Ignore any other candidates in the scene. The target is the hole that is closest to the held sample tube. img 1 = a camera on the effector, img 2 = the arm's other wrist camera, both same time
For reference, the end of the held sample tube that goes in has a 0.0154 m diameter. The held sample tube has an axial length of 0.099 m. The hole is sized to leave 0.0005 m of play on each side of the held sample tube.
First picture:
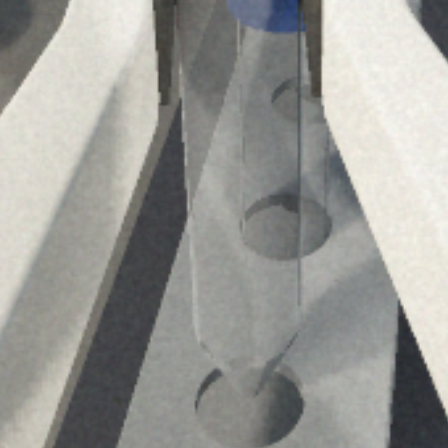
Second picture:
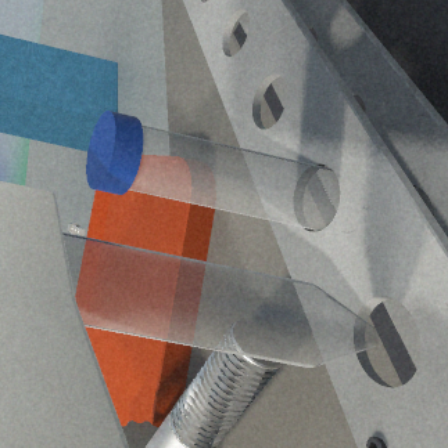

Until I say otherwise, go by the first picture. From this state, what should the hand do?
It's lined up and straight, so slide it straight in.
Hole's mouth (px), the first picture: (250, 400)
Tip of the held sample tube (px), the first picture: (249, 386)
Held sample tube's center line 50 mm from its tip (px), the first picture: (242, 123)
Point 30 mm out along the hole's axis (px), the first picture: (246, 253)
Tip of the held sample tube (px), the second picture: (371, 336)
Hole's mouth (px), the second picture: (384, 340)
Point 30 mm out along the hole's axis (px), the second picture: (242, 312)
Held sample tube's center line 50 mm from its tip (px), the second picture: (128, 289)
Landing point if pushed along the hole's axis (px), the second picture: (383, 339)
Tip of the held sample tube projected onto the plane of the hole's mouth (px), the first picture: (250, 398)
